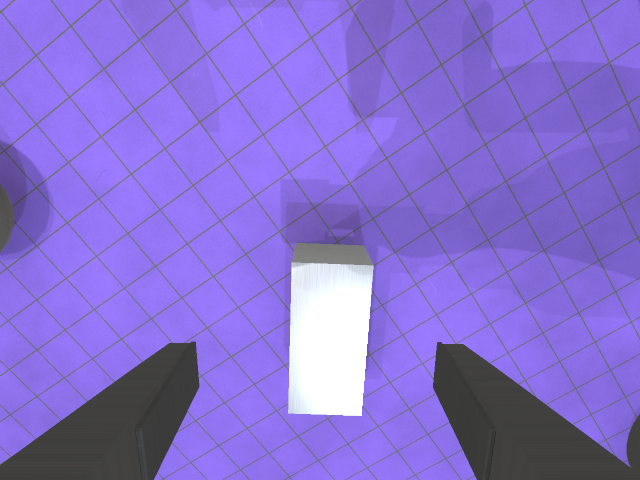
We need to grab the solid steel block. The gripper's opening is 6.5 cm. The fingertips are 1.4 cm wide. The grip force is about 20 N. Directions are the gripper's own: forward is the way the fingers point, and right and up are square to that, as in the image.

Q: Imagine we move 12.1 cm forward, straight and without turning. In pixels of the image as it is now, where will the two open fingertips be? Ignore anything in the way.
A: (262, 247) and (372, 247)

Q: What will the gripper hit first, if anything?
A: The table

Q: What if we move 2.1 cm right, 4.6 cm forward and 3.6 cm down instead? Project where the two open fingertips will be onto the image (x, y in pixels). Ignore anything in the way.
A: (289, 377) and (443, 377)

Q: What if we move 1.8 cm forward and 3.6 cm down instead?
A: (221, 426) and (410, 427)

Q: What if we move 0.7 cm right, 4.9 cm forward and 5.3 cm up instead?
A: (248, 159) and (424, 160)
